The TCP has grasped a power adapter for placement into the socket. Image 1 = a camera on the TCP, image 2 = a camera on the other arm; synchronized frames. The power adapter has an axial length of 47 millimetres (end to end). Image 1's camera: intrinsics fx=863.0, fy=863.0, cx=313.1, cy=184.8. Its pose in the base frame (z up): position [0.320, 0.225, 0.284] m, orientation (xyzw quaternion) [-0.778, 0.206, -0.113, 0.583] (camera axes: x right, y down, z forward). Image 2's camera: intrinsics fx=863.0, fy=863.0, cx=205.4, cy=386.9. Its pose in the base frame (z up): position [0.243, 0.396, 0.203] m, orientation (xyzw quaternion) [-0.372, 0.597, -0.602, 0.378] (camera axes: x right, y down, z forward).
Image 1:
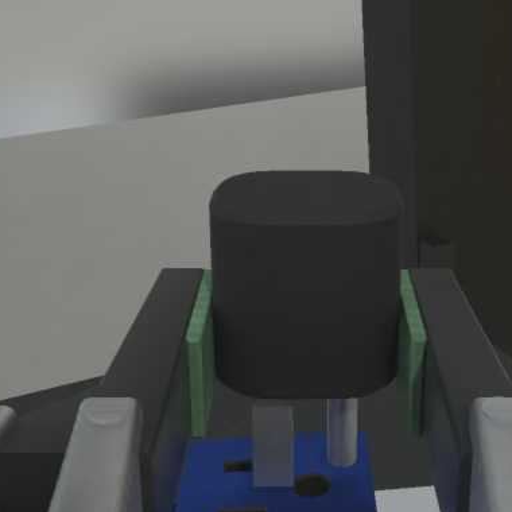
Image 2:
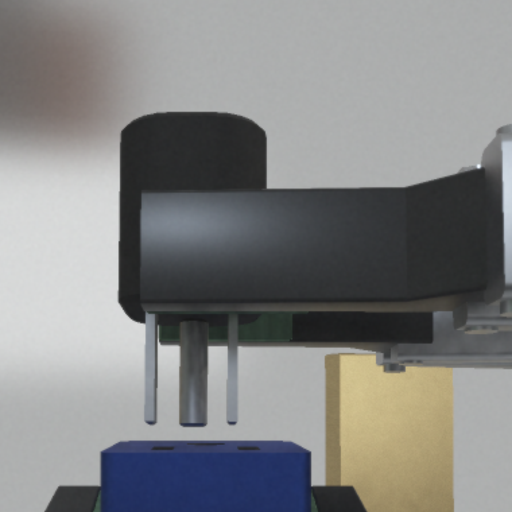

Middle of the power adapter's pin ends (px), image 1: [306, 461]
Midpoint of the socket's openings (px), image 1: [275, 487]
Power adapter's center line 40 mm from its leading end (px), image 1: [306, 233]
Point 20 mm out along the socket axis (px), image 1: [266, 378]
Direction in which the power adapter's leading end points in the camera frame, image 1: [0.00, 0.95, 0.30]
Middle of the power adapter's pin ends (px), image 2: [192, 425]
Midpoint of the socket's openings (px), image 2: [205, 446]
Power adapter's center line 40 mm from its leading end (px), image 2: [194, 183]
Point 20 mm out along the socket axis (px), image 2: [205, 317]
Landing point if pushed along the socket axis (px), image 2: [192, 444]
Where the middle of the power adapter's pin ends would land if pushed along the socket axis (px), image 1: [307, 476]
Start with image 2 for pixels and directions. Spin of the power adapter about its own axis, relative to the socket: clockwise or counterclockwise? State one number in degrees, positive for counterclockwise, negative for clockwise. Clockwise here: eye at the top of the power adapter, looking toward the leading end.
-1
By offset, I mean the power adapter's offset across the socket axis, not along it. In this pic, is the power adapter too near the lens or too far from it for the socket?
Too far
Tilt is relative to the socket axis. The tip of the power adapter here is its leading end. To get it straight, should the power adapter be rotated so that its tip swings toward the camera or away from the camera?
Away from the camera
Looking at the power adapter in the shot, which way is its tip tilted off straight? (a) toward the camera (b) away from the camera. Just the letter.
a
